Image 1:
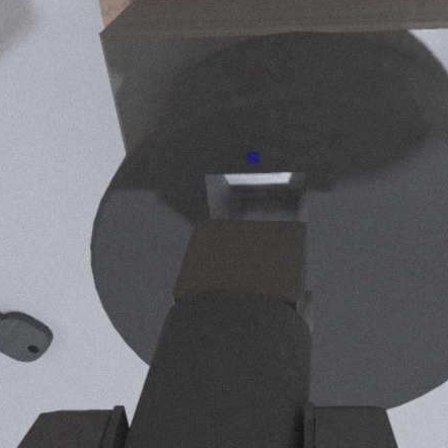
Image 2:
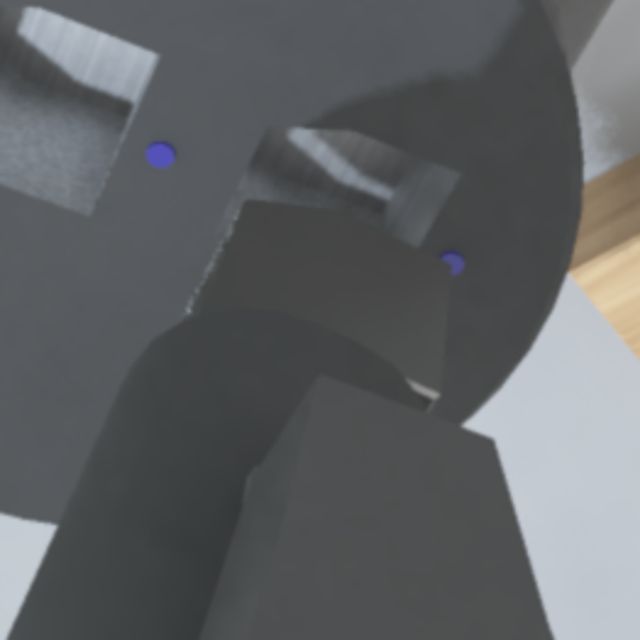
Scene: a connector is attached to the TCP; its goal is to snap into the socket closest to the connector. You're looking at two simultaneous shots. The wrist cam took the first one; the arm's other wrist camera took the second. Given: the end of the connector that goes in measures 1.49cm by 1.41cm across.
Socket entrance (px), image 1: [258, 212]
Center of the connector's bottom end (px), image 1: [255, 256]
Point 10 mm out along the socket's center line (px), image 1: [251, 254]
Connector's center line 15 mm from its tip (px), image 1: [237, 346]
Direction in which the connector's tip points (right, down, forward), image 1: [0.07, -0.57, 0.82]
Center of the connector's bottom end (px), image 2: [309, 299]
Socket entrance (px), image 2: [330, 216]
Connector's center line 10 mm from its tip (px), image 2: [283, 396]
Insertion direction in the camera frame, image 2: [-0.02, -0.46, 0.89]
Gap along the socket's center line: 9 mm
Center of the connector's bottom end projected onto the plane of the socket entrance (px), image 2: [319, 216]
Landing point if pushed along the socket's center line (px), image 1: [261, 216]
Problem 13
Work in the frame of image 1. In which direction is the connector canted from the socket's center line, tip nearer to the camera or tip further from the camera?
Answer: Nearer
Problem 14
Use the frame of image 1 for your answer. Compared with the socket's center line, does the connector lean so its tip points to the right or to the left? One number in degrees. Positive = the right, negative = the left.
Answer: 2
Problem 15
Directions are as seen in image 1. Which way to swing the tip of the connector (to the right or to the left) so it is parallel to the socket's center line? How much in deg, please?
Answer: 2° left
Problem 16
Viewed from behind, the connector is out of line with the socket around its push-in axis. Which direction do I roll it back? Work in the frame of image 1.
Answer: Counterclockwise
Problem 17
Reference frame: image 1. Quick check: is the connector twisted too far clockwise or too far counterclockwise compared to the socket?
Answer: clockwise
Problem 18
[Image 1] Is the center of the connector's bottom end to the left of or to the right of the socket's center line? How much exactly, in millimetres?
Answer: 0 mm
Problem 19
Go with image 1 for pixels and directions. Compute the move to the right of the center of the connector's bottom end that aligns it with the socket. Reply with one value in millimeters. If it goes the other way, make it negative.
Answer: 0
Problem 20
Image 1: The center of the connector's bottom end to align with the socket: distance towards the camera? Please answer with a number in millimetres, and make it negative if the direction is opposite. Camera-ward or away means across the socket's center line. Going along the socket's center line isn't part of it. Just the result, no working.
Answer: 1
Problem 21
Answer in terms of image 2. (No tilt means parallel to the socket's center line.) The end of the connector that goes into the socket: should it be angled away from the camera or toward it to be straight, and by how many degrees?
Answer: Toward the camera, 5°
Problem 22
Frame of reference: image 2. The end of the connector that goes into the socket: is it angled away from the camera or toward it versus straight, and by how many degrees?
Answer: Away from the camera, 5°
